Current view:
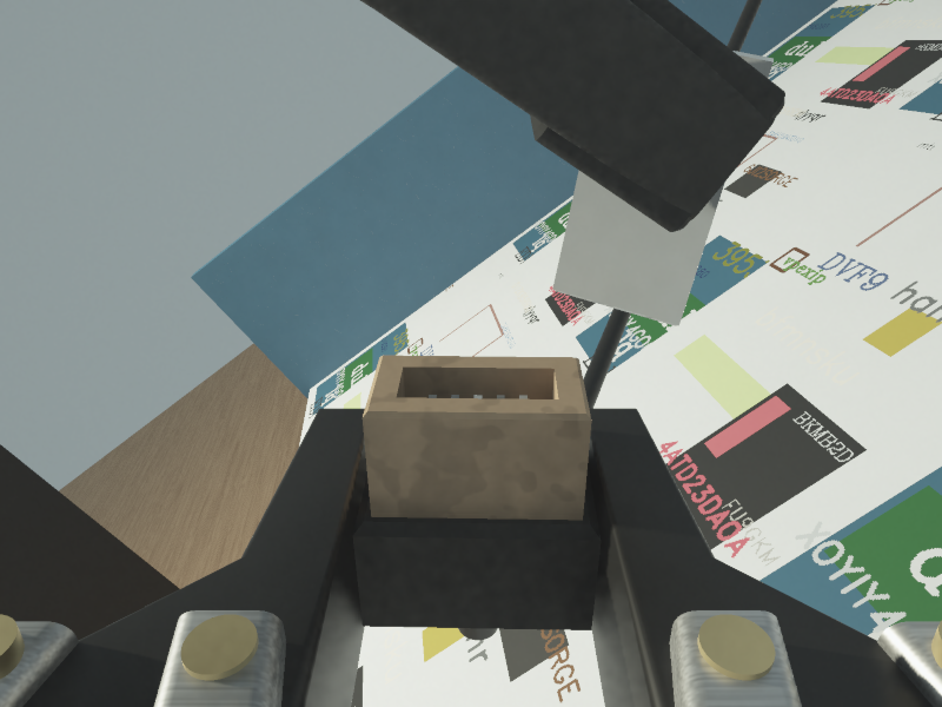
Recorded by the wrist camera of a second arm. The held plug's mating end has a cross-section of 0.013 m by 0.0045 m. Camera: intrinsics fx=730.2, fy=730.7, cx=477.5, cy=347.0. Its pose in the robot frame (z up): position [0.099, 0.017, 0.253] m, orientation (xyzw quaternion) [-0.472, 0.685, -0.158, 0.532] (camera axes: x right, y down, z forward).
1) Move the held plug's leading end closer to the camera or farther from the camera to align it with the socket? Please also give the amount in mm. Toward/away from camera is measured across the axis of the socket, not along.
closer, 15 mm
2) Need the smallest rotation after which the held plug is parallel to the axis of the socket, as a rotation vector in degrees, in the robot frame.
[-9, 0, 0]
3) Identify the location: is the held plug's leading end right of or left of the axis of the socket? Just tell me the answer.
right
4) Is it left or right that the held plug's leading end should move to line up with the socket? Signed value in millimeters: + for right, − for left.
-13
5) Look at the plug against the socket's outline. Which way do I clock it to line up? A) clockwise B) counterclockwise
B
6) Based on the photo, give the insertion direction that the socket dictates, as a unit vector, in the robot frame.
[0.00, 0.58, -0.82]
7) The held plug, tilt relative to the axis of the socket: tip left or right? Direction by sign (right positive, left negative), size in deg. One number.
-9
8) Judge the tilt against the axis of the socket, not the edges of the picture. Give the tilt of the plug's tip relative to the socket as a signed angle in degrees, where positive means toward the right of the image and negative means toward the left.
-9°
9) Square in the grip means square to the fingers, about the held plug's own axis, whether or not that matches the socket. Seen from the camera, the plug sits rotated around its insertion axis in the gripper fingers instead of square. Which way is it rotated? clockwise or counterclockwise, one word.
clockwise
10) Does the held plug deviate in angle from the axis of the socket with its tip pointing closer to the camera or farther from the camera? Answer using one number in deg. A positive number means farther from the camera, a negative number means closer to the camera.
-1
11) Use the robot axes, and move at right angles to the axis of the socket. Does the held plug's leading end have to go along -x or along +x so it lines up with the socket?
-x
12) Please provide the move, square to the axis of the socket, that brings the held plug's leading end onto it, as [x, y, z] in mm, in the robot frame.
[-13.6, 11.6, 8.2]
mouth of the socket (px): [477, 382]
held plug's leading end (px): [618, 301]
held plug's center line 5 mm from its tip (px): [630, 256]
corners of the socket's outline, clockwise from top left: [403, 366], [554, 368], [558, 399], [396, 397]
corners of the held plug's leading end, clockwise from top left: [563, 277], [683, 312], [678, 328], [552, 291]
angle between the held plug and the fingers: 66°
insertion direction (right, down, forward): [0.00, 0.88, 0.48]
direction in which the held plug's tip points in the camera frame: [-0.15, 0.87, 0.47]
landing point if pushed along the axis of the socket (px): [616, 314]
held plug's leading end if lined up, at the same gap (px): [477, 368]
